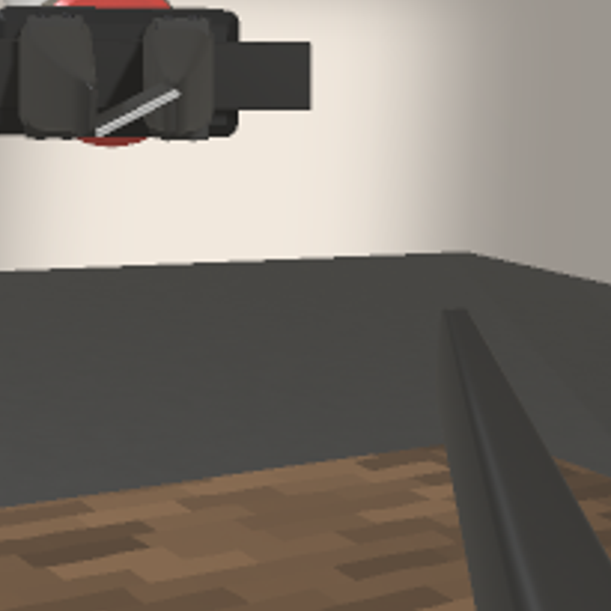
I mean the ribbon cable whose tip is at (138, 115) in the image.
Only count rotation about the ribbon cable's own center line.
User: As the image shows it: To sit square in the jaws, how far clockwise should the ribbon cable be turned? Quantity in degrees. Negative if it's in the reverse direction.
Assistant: 27.8
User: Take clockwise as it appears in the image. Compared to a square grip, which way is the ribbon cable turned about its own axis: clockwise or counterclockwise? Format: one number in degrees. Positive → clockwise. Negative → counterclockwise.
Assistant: -27.8
